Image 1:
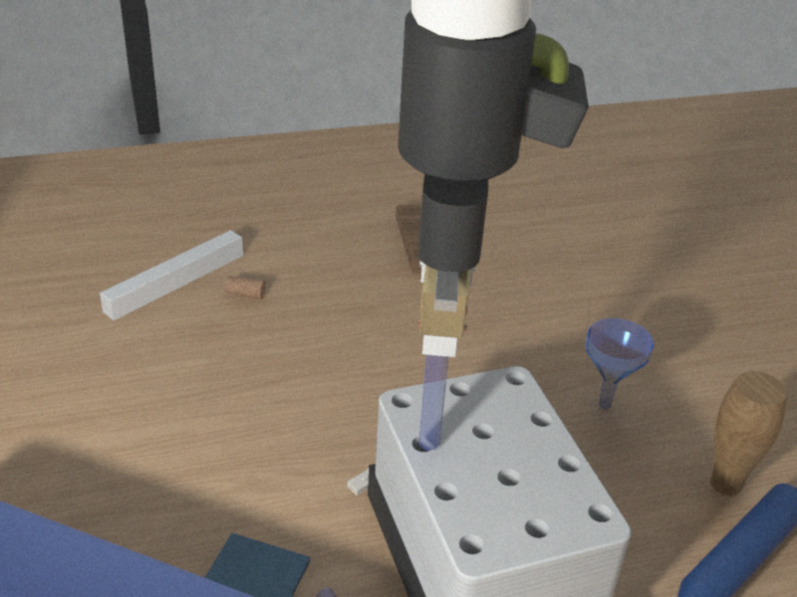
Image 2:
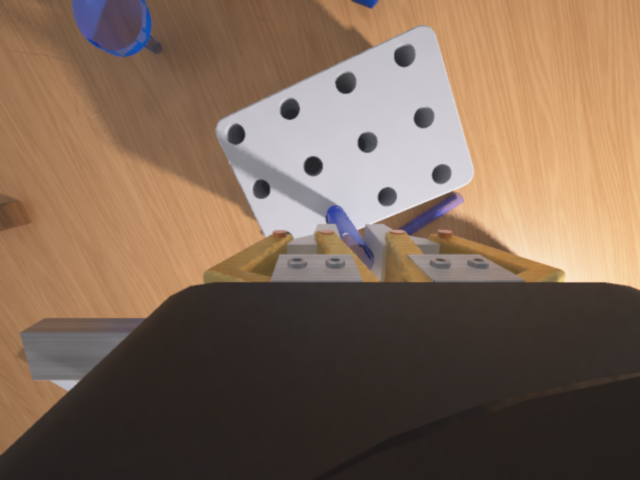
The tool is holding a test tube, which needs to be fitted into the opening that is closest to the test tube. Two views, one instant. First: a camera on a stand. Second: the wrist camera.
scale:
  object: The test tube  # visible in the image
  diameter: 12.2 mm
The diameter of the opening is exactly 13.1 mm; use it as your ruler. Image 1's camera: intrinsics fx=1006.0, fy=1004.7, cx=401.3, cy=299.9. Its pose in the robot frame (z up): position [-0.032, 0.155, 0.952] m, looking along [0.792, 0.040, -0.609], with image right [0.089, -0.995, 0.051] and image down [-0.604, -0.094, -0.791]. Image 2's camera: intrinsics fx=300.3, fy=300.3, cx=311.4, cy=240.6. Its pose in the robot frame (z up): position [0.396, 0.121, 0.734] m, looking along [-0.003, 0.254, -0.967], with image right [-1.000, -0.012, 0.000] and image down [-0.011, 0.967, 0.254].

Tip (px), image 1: (429, 443)
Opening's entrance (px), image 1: (422, 444)
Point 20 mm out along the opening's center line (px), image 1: (425, 419)
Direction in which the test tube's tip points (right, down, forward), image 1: [-0.05, 0.79, 0.61]
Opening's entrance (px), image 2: (334, 218)
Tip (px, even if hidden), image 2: (335, 213)
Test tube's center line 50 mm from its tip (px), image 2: (342, 230)
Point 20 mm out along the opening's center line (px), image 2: (337, 224)
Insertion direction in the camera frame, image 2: [0.00, -0.25, 0.97]
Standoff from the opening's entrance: 1.2 mm
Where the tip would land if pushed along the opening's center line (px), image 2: (335, 213)
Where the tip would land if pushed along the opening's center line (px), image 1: (429, 444)

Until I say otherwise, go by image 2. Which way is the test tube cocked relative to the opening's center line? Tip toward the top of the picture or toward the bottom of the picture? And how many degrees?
0°

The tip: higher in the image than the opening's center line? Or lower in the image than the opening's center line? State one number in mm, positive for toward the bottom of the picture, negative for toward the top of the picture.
-3.6

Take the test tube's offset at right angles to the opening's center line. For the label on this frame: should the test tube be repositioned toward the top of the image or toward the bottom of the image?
Bottom
